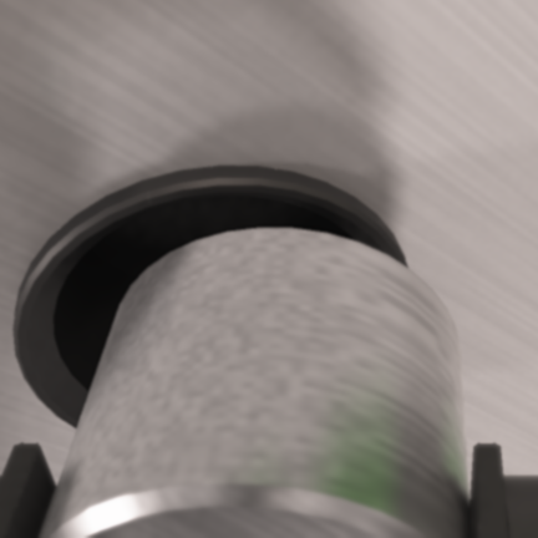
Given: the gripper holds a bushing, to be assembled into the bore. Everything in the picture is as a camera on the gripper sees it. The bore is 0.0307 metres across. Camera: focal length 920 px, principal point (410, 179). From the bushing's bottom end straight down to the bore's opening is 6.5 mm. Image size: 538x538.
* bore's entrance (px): (224, 336)
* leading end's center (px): (289, 358)
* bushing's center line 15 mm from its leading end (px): (268, 510)
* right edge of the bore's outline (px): (383, 310)
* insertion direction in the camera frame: [-0.23, -0.60, 0.76]
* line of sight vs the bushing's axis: 49°
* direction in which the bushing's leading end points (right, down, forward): [0.00, -0.61, 0.79]
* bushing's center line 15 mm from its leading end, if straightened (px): (315, 507)
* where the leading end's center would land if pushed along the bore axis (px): (279, 306)

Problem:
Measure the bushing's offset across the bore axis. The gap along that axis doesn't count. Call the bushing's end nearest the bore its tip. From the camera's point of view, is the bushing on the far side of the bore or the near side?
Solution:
The near side

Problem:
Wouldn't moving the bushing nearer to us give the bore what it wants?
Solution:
No

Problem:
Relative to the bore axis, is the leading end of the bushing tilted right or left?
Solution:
right

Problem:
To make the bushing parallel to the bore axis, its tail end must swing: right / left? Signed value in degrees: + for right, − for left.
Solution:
+13
